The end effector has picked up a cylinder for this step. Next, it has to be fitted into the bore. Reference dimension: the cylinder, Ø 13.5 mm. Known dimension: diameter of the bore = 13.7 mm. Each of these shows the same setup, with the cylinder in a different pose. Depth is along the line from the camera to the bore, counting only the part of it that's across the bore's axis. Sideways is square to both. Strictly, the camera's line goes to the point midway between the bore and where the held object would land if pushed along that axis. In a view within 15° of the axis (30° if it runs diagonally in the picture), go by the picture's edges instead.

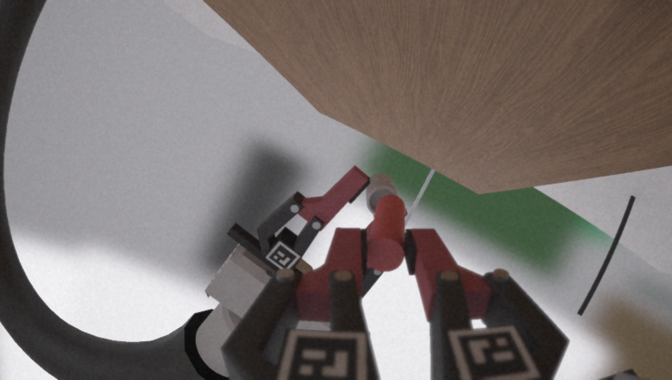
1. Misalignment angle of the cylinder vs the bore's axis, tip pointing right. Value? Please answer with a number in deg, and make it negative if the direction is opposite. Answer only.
8

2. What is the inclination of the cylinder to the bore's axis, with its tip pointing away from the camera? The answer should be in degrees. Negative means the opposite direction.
2
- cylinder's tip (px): (390, 208)
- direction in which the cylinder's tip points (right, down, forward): [0.20, -0.31, 0.93]

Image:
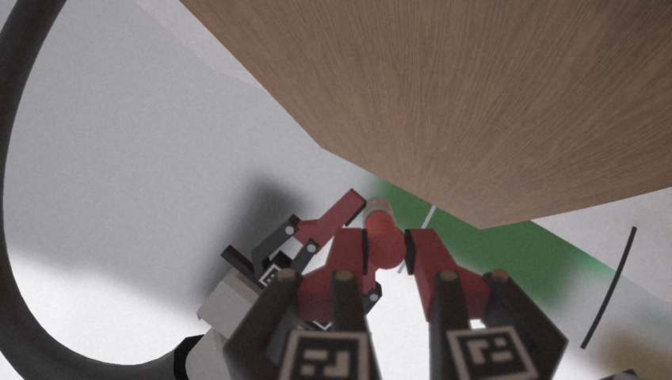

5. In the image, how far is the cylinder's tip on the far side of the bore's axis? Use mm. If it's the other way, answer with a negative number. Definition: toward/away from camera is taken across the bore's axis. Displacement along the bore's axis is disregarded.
-0.1

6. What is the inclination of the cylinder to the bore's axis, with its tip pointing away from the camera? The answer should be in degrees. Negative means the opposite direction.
7
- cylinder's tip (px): (379, 225)
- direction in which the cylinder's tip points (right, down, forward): [0.08, -0.09, 0.99]

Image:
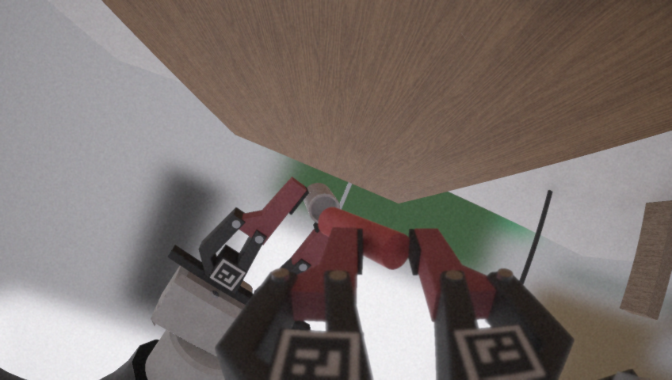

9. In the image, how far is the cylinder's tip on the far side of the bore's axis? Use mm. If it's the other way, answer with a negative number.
0.0

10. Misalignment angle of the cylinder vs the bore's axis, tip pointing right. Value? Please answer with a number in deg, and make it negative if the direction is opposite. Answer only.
-19
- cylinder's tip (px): (331, 221)
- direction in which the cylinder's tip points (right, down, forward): [-0.51, -0.15, 0.85]

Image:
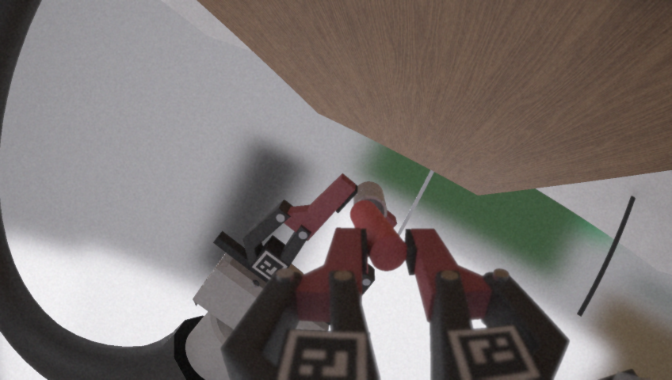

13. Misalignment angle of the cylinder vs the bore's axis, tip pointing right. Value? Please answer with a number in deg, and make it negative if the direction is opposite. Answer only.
-10

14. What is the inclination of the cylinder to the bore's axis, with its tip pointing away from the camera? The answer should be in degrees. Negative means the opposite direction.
4
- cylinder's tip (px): (363, 213)
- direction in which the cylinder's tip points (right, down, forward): [-0.11, -0.23, 0.97]

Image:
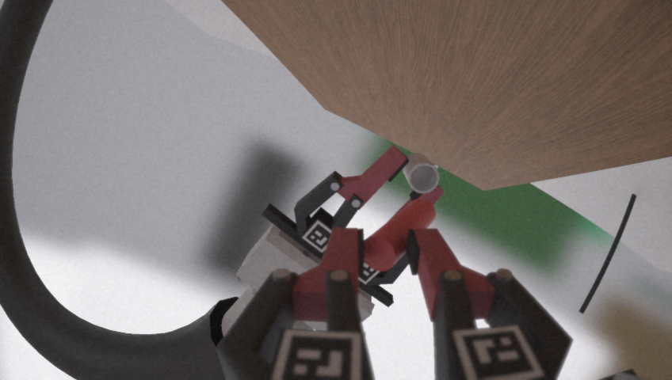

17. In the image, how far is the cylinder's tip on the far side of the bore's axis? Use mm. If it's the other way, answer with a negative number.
6.6

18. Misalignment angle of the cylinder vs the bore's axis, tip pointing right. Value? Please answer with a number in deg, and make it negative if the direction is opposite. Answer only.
25

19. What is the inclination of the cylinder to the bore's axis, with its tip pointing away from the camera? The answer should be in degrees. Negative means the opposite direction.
17
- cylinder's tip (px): (421, 212)
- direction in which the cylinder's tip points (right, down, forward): [0.55, -0.26, 0.79]

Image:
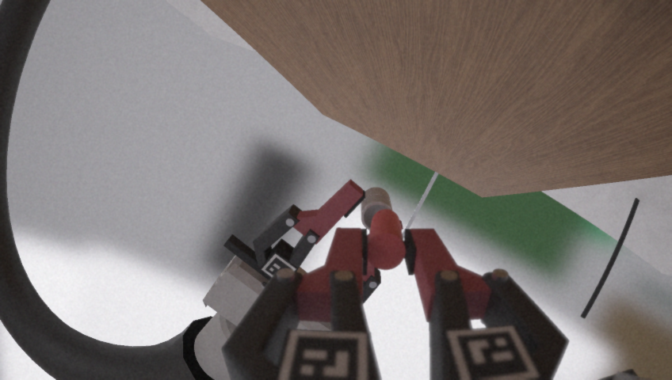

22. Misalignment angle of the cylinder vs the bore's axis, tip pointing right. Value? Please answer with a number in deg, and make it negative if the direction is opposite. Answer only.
2

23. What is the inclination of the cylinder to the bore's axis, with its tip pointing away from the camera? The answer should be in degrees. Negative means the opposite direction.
12
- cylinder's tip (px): (385, 222)
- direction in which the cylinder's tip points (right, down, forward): [0.15, -0.12, 0.98]

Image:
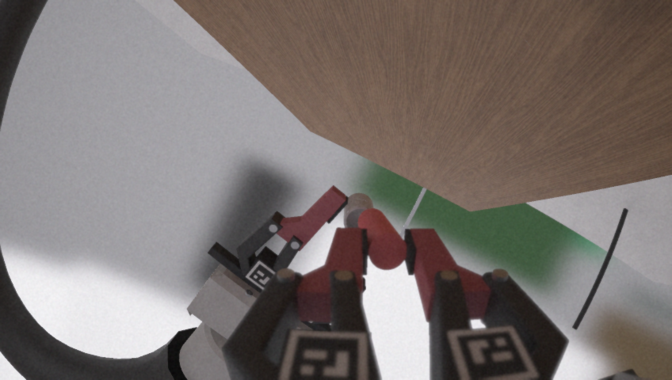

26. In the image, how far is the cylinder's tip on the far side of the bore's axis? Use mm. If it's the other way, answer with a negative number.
-1.3

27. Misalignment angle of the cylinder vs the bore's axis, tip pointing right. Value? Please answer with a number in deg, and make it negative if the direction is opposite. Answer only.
-4

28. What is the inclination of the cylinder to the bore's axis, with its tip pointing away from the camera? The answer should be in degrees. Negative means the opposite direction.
7
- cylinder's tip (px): (372, 222)
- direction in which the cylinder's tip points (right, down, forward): [-0.01, -0.13, 0.99]

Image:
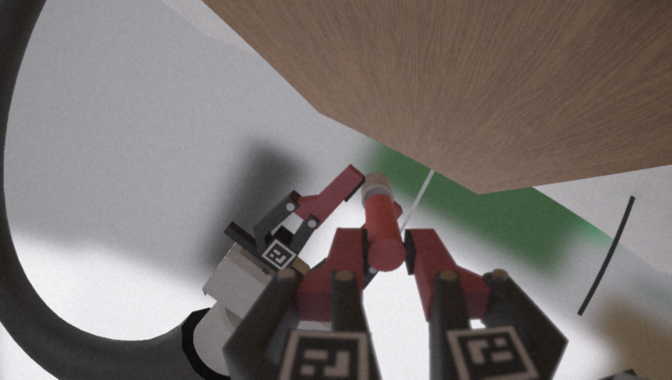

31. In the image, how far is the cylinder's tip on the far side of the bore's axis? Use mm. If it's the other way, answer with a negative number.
0.0

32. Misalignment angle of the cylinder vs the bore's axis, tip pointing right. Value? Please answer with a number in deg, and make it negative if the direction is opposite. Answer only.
0

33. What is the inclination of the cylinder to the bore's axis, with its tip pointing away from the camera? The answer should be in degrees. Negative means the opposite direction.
0
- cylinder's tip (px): (378, 207)
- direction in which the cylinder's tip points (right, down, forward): [0.06, -0.32, 0.95]
